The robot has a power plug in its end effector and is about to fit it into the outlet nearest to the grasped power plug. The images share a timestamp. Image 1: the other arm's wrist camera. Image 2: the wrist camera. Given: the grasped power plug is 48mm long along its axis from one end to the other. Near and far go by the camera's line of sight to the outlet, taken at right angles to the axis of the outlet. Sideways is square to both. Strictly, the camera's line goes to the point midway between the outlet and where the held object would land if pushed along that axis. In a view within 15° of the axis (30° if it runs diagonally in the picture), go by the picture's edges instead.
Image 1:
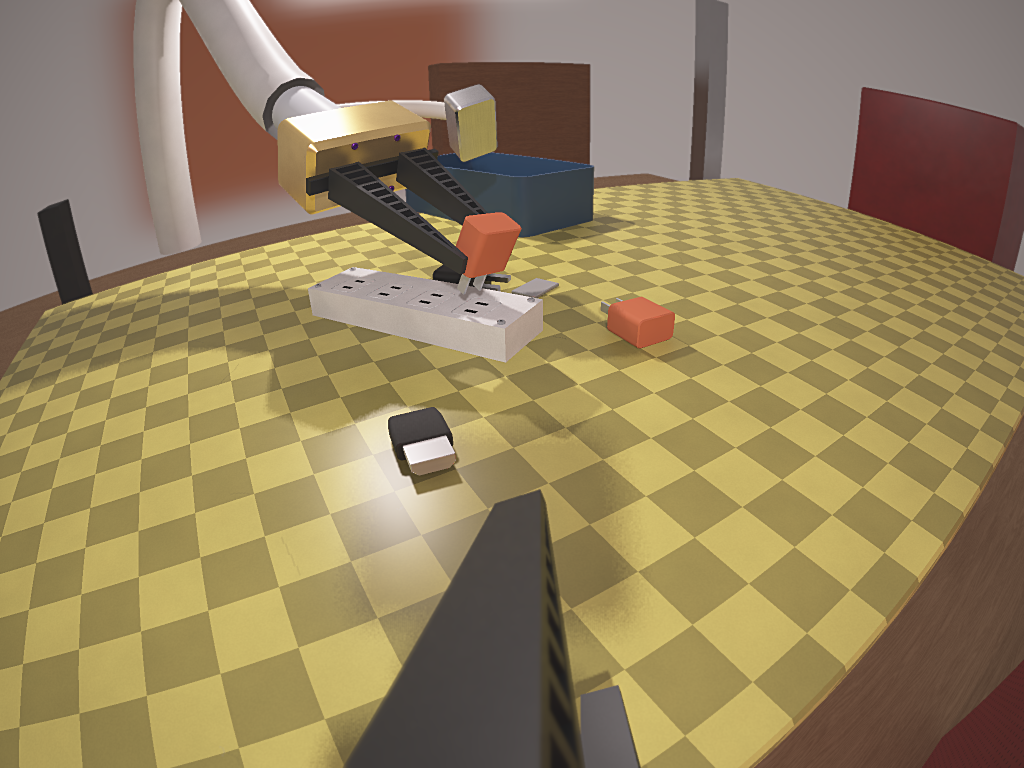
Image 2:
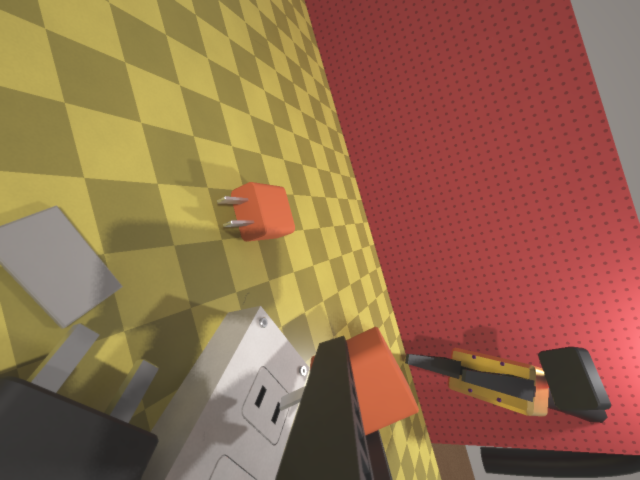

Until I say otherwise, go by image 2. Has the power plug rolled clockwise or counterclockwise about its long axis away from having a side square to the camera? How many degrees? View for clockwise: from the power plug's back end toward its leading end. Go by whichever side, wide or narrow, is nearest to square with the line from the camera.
35° counterclockwise
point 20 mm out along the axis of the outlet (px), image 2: [307, 404]
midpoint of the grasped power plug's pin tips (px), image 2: [288, 416]
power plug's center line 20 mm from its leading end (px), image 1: [478, 262]
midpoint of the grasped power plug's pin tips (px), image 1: [468, 289]
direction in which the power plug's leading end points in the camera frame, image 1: [-0.34, 0.69, 0.65]
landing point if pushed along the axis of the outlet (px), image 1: [469, 307]
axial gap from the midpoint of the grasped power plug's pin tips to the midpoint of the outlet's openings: 11.4 mm
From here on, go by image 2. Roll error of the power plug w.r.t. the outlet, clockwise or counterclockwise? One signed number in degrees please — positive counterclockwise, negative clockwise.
-16
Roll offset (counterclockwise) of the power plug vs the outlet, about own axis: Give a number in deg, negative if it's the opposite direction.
-16
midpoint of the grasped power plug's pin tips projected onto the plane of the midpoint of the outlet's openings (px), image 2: [266, 415]
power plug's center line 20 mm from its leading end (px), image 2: [332, 396]
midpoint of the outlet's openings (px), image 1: [476, 307]
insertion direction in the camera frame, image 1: [0.02, 0.86, 0.51]
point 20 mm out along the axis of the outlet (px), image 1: [474, 276]
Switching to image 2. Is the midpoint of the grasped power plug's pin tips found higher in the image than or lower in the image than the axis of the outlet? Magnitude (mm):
4.1 mm lower
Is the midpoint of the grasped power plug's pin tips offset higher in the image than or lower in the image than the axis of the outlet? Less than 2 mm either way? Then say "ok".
lower
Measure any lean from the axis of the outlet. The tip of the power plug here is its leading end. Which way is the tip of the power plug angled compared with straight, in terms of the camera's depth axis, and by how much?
Toward the camera, 12°
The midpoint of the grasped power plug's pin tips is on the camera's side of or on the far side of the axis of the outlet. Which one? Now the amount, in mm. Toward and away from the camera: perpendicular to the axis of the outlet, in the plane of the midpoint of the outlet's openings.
0.8 mm to the camera's side
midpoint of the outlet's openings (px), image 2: [268, 404]
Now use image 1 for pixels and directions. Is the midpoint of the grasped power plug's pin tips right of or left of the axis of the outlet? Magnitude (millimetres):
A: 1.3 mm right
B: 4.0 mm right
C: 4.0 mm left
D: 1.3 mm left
C
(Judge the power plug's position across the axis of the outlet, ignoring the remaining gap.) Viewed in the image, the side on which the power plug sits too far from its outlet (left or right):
Left
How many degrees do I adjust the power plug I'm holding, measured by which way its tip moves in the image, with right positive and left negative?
20°
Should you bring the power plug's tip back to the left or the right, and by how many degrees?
The right, 20°
